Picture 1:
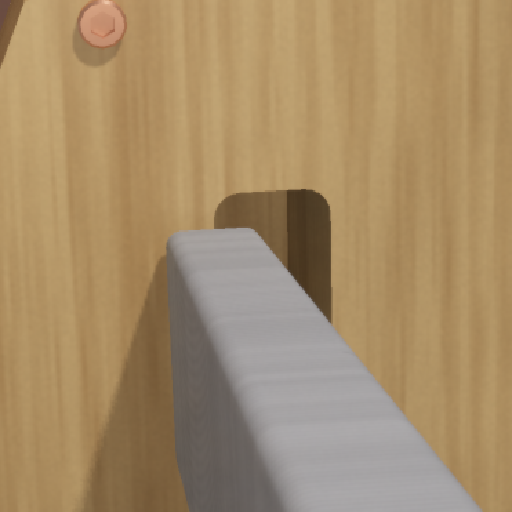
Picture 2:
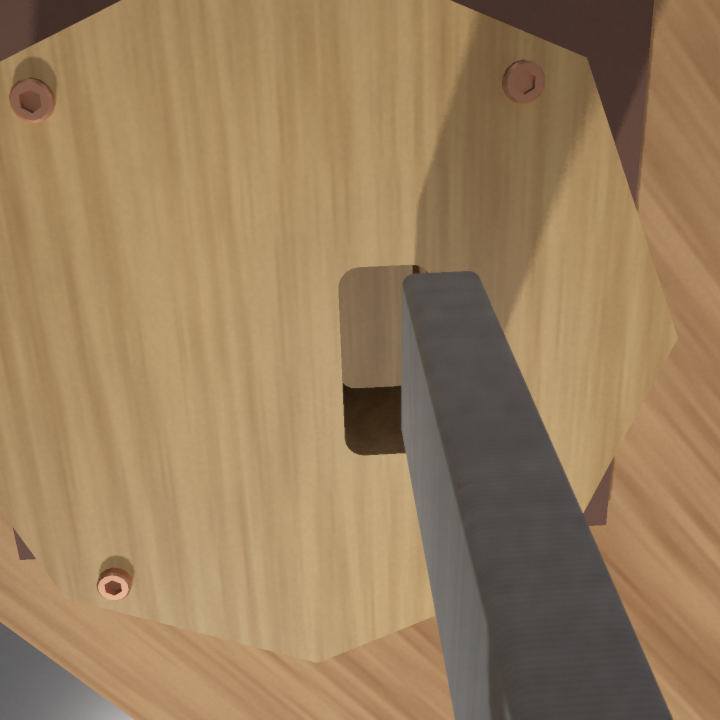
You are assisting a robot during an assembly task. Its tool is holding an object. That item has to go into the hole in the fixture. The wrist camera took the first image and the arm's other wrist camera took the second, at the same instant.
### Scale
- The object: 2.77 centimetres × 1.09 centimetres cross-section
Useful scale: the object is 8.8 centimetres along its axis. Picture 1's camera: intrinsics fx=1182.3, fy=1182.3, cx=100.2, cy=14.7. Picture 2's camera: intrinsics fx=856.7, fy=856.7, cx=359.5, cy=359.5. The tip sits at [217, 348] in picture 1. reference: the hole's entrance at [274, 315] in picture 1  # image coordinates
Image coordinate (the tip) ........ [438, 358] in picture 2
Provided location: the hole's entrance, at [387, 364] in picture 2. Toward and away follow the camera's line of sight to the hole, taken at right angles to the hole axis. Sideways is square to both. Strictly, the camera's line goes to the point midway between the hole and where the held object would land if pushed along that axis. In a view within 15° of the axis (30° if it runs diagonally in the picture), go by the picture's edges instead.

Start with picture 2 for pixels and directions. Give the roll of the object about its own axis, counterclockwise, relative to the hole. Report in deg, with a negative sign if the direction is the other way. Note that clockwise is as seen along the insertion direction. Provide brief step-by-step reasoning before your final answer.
Across its tip, its midline runs from [401, 360] to [476, 356]
Matched to the hole, that would run from [401, 360] to [476, 356]
So it's rolled about 0°
Answer: 0

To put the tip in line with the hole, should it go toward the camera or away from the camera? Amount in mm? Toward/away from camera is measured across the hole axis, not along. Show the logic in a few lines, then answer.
Picture 2: tip at [438, 358], hole at [387, 364]
Picture 1: tip at [217, 348], hole at [274, 315]
Let g be the gap along the axis, d the offset away from picture 2's camera, and s the offset to the right in picture 2
s ≈ 7.5 mm
In picture 2 it looks 0.8 mm out along the axis: 0.39 g + 0.92 d - 0.07 s = 0.8
In picture 1 it looks 0.8 mm out along the axis: 0.44 g - 0.89 d - 0.11 s = 0.8
Solving: g = 3.6 mm, d = -0.1 mm
Answer: 0.1 mm away

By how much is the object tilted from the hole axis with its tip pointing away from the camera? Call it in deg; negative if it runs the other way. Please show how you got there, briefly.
If it were straight, the object would be seen about 24° from end-on
It's seen about 31° from end-on
Its back end leans 31 - 24 = 7° away from the camera, so its tip points toward the camera
Answer: -7
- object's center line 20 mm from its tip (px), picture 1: [246, 412]
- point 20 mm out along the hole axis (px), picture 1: [312, 398]
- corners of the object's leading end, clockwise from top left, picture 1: [164, 231], [259, 226], [270, 464], [176, 471]
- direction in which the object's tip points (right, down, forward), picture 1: [-0.04, -0.03, 1.00]
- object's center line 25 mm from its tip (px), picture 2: [468, 462]
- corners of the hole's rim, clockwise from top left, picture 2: [337, 268], [432, 263], [432, 451], [345, 456]
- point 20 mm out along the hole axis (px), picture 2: [400, 424]
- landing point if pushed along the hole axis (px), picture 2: [435, 349]
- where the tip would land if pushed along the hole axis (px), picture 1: [213, 335]
